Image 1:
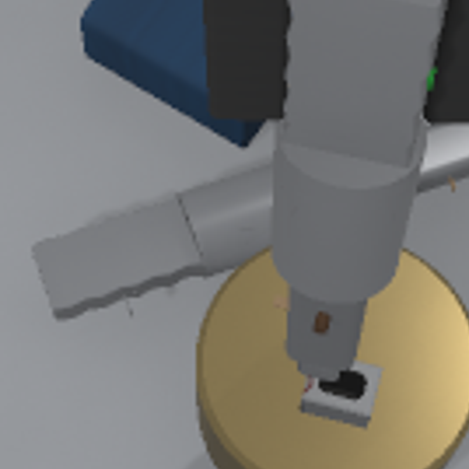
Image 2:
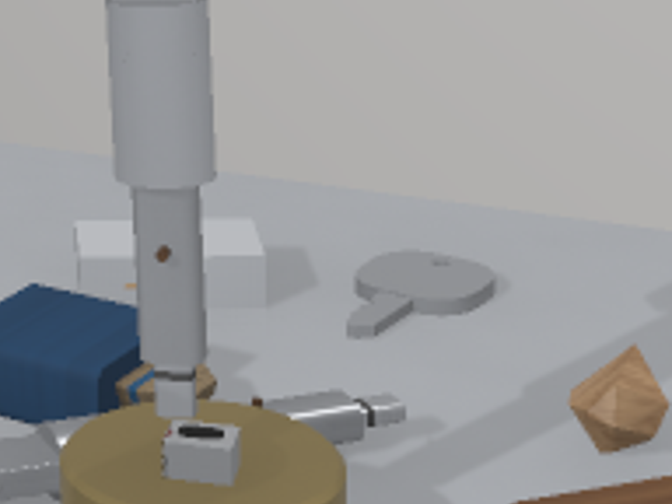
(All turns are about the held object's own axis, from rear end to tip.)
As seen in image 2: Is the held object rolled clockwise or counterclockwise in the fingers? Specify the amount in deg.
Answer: Clockwise, 12 degrees
